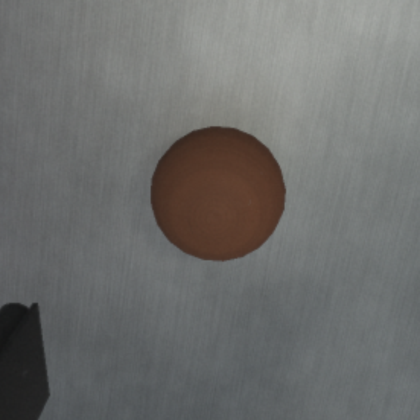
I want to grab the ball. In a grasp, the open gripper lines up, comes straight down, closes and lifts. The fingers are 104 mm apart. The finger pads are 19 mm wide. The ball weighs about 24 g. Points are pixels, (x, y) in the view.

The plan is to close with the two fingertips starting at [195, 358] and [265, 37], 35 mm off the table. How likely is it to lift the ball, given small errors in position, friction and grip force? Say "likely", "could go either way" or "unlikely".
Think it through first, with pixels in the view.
Way in: clear.
The fingers overlap it by 7 mm from their tips.
They meet a corner or a slope.
That's too steep for friction to hold.
Answer: unlikely
